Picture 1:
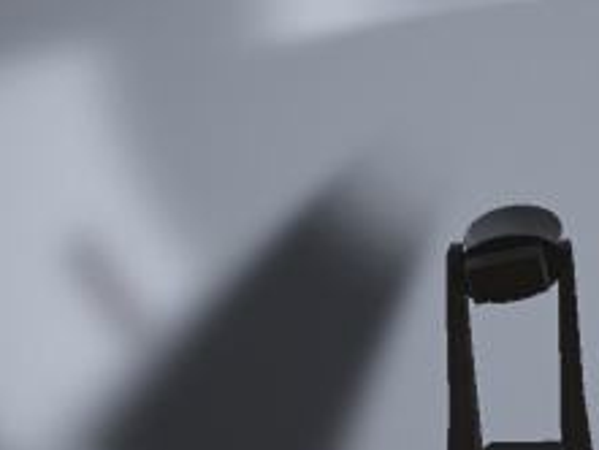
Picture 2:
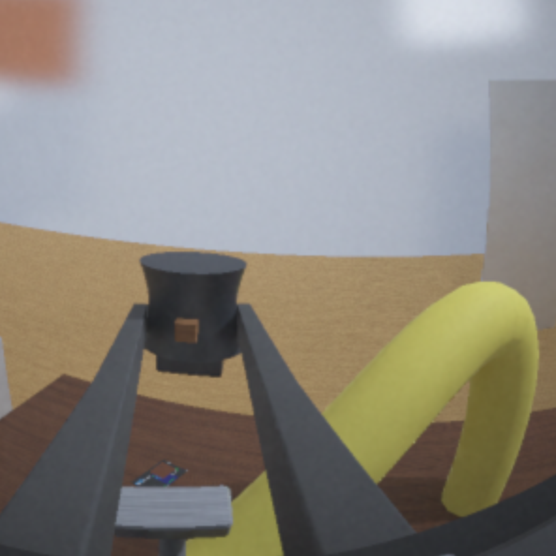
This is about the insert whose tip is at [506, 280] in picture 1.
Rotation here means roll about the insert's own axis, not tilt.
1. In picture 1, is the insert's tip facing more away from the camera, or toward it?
toward
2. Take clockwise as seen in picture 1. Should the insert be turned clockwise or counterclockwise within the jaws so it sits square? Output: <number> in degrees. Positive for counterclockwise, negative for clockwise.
-10
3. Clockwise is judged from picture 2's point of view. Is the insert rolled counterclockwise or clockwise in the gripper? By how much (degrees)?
clockwise, 10°
